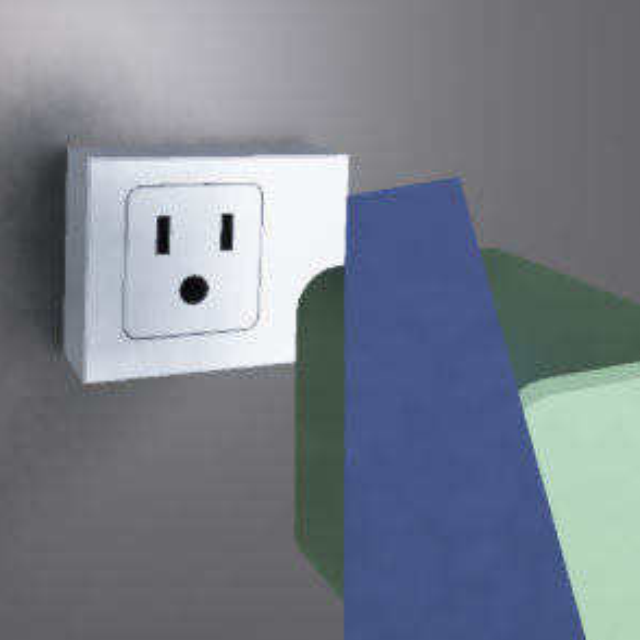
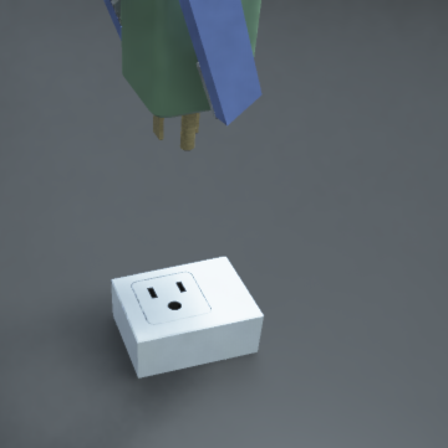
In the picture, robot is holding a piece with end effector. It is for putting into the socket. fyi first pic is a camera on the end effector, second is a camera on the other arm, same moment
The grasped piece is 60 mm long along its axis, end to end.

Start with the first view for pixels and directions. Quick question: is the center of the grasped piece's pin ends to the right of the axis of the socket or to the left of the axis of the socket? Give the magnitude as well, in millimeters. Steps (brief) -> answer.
Tip at (351, 357), socket at (194, 260)
Gap along the axis ≈ 65.6 mm
Pushed straight in, it lands at (207, 258)
Its miss has a component of 12.4 px to the right
Scale that way ≈ 5.01 px/mm
Offset = 12.4 / 5.01 = 2.5 mm
Answer: 2.5 mm right
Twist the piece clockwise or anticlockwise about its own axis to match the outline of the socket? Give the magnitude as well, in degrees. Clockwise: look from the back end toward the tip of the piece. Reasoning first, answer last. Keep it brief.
Across its tip, its midline runs from (350, 414) to (351, 300)
Matched to the socket, that would run from (348, 414) to (354, 300)
So it's rolled about 2° anticlockwise
Answer: 2 deg clockwise
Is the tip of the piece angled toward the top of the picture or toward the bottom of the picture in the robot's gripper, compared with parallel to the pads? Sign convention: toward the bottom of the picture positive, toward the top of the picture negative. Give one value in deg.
5
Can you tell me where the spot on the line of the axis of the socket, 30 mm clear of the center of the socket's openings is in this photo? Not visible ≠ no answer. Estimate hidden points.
(247, 298)
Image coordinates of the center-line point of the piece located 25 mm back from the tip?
(443, 423)
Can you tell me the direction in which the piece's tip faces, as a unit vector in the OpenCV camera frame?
[-0.44, -0.12, 0.89]
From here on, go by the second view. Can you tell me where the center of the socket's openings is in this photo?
(170, 297)
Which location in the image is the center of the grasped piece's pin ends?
(180, 140)
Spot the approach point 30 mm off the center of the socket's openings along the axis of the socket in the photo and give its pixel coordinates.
(171, 234)
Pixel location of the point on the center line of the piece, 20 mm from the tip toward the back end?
(184, 77)
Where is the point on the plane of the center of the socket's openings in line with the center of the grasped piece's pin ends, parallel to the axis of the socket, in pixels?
(175, 295)
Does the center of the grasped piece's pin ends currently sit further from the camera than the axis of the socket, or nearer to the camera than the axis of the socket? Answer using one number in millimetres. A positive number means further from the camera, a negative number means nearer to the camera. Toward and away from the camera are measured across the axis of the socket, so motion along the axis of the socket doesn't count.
1.0
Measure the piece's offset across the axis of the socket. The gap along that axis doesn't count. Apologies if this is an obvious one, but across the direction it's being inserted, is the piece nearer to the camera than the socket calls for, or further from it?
further
